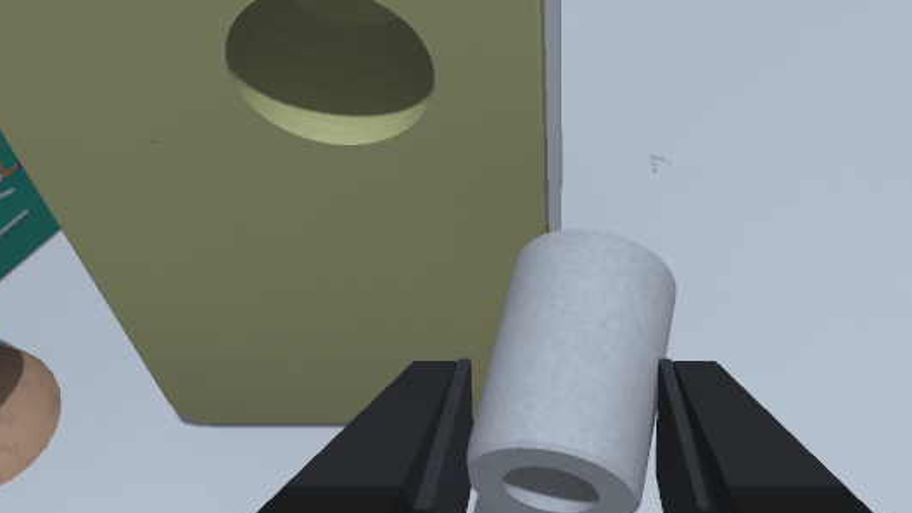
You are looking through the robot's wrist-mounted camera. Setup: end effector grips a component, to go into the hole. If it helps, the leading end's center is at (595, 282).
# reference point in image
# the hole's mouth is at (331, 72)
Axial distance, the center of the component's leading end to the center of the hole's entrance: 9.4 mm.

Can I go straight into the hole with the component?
No. Swing the component's tail end 11 deg right, pivoting on its leading end. Move the component 25.4 mm left and 15.6 mm towards the camera. Then guide it straight in.
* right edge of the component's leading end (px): (674, 300)
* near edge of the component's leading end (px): (606, 231)
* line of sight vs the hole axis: 44 deg
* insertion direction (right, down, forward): [0.00, -0.88, 0.48]
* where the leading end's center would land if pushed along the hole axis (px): (593, 208)
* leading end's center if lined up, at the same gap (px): (320, 152)
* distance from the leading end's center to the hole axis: 29.8 mm
